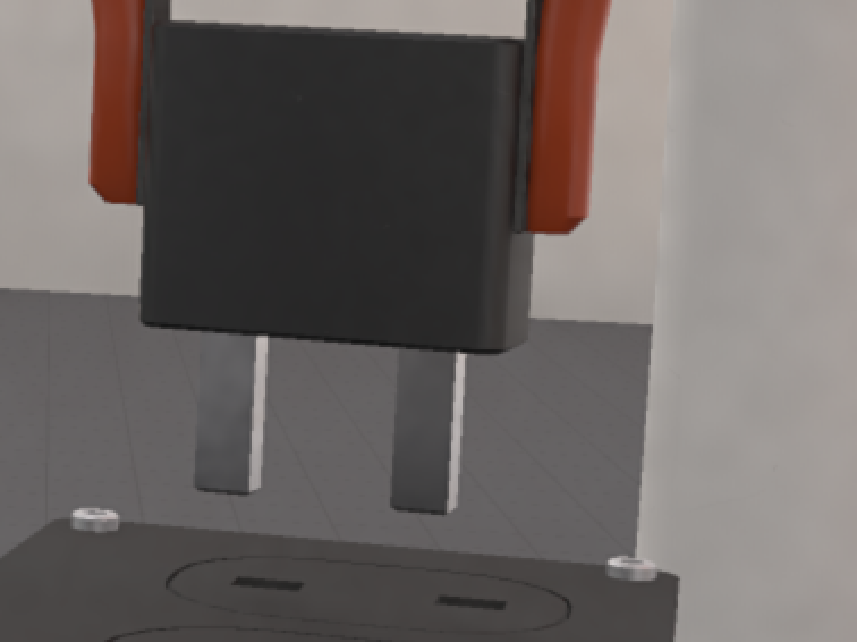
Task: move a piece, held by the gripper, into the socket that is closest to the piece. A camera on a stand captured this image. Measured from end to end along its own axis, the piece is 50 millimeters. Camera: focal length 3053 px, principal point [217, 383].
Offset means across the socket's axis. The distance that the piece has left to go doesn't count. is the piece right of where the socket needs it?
no

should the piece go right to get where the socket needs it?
yes
